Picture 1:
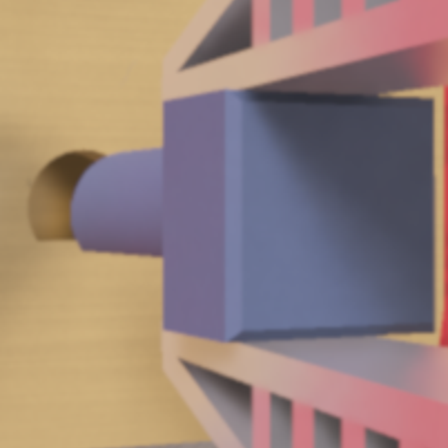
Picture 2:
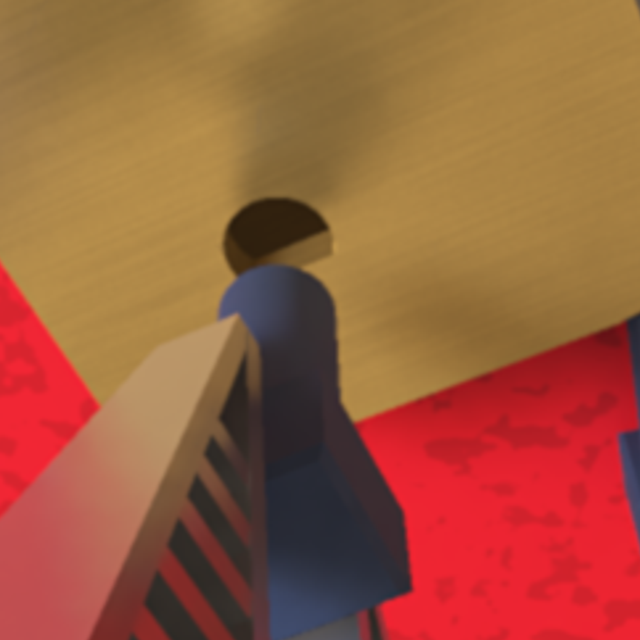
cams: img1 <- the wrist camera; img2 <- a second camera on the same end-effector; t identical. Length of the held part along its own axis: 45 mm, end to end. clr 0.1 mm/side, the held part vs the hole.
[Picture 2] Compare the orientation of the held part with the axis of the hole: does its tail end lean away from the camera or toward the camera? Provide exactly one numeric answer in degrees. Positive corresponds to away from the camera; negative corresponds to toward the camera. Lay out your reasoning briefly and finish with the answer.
Tip at [277, 316]
30 mm back along its center line: [275, 468]
If it were straight, that would be at [265, 473]
The difference has a component of 5.4 px toward the camera
At about 7.79 px/mm, that's 5.4 / 7.79 = 0.7 mm
Its tail end leans asin(0.7 / 30) = 1° that way, so its tip points away from the camera
Answer: -1
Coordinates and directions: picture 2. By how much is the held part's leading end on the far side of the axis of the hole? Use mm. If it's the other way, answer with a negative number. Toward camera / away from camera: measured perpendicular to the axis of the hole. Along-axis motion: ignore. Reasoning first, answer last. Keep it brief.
Picture 2: tip at [277, 316], hole at [278, 246]
Picture 1: tip at [130, 214], hole at [84, 207]
Let g be the gap along the axis, d the offset away from picture 2's camera, and s the offset to the right in picture 2
s ≈ 0.6 mm
In picture 2 it looks 8.3 mm out along the axis: 0.49 g + 0.87 d = 8.3
In picture 1 it looks 5.2 mm out along the axis: 0.31 g - 0.48 d + 0.82 s = 5.2
Solving: g = 16.0 mm, d = 0.5 mm
Answer: 0.5
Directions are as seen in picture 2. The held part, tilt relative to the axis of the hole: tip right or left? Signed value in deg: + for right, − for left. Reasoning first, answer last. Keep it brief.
Tip at [277, 316]
30 mm back along its center line: [275, 468]
If it were straight, that would be at [265, 473]
The difference has a component of 9.5 px right
At about 9.94 px/mm, that's 9.5 / 9.94 = 1.0 mm
Its tail end leans asin(1.0 / 30) = 2° that way, so its tip points left
Answer: -2
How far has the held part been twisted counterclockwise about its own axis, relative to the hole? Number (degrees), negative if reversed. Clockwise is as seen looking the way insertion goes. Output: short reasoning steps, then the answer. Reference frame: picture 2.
Across its tip, its midline runs from [225, 338] to [330, 293]
Matched to the hole, that would run from [225, 338] to [330, 293]
So it's rolled about 0°
Answer: 0
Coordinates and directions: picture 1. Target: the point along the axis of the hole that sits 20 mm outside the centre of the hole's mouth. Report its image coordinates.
[140, 208]
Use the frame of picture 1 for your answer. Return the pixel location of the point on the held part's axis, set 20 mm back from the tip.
[208, 214]
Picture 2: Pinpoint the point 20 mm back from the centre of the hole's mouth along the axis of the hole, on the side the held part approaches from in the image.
[271, 330]
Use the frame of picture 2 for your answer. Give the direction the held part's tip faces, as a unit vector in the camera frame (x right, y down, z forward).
[-0.03, -0.53, 0.85]
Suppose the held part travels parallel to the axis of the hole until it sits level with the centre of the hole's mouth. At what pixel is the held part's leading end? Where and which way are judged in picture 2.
[282, 250]
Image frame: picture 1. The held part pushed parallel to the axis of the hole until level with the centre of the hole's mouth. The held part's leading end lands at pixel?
[85, 213]
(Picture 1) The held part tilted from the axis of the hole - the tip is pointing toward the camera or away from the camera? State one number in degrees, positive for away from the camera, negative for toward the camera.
-2
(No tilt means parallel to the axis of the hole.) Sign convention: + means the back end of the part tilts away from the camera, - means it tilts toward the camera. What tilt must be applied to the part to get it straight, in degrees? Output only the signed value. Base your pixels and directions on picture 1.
-2
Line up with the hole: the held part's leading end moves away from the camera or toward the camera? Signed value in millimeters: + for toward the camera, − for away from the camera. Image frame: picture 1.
0.2
